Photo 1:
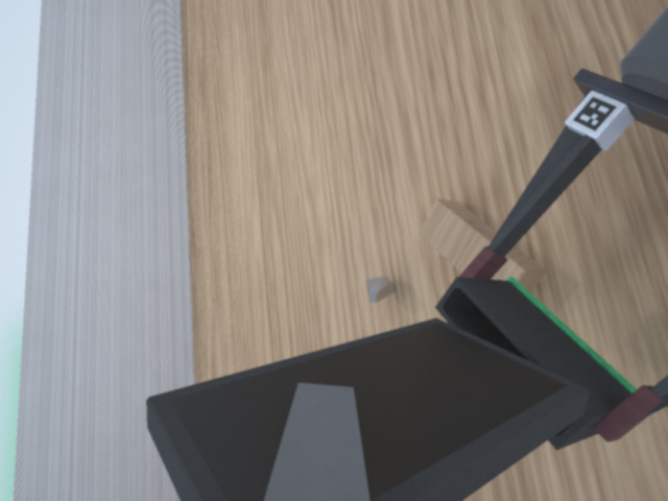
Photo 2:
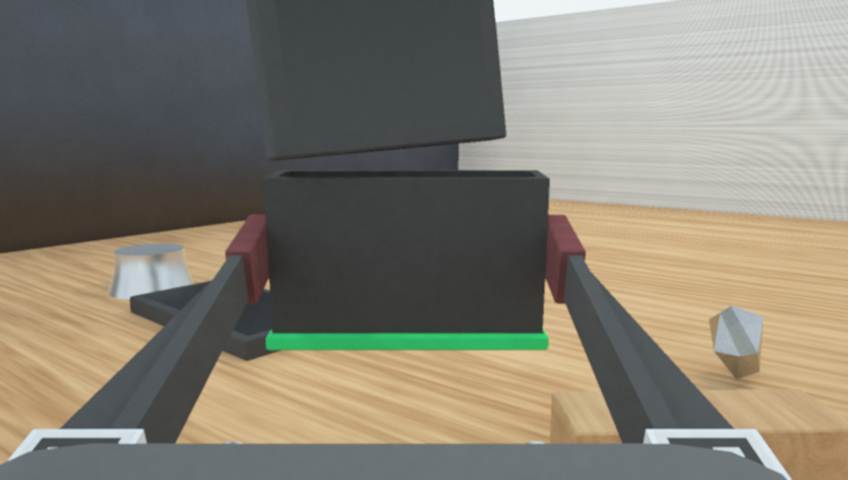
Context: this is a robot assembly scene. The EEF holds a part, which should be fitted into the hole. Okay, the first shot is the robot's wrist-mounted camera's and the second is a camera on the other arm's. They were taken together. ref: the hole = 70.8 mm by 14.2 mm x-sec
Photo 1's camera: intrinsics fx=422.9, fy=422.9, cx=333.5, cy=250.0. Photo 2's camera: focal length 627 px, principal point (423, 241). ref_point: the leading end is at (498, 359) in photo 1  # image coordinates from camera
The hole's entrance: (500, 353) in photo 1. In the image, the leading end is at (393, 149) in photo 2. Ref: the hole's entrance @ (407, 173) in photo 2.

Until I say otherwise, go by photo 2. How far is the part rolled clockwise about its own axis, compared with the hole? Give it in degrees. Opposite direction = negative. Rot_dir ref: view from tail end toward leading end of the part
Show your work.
Across its leading end, its midline runs from (272, 160) to (497, 139)
Matched to the hole, that would run from (274, 162) to (512, 135)
So it's rolled about 23° counterclockwise
=> -23
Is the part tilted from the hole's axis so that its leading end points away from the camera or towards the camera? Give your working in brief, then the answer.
If it were straight, the part would be seen about 85° from end-on
It's seen about 93° from end-on
Its tail end leans 93 - 85 = 8° away from the camera, so its leading end points towards the camera
=> Towards
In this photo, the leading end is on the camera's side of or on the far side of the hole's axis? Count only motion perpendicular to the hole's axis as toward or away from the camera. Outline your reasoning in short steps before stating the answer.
Photo 2: leading end at (393, 149), hole at (407, 173)
Photo 1: leading end at (498, 359), hole at (500, 353)
Let g be the gap along the axis, d the offset away from photo 2's camera, and s the offset to the right in photo 2
s ≈ -4.0 mm
In photo 2 it looks 6.9 mm out along the axis: 0.99 g + 0.13 d = 6.9
In photo 1 it looks 2.4 mm across the axis (down is positive): 0.62 d - 0.78 s = 2.4
Solving: g = 7.1 mm, d = -1.2 mm
=> Camera's side
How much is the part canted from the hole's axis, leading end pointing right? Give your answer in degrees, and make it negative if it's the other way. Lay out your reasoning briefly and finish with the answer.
Leading end at (393, 149)
30 mm back along its center line: (380, 38)
If it were straight, that would be at (391, 35)
The difference has a component of 11.7 px left
At about 3.73 px/mm, that's 11.7 / 3.73 = 3.1 mm
Its tail end leans asin(3.1 / 30) = 6° that way, so its leading end points right
=> 6
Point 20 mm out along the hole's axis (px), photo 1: (471, 356)
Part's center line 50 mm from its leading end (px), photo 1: (413, 395)
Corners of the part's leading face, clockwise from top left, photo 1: (436, 318), (588, 390), (582, 414), (433, 337)
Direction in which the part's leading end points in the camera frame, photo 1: [0.80, -0.09, 0.60]
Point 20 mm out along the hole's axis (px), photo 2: (407, 100)
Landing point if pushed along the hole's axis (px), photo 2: (393, 174)
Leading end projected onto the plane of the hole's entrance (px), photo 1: (508, 358)
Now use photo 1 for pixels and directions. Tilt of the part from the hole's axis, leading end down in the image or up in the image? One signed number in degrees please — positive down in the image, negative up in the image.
-9
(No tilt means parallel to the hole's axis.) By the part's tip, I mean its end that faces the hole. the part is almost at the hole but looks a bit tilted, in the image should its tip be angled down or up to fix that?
its tip should be angled down.
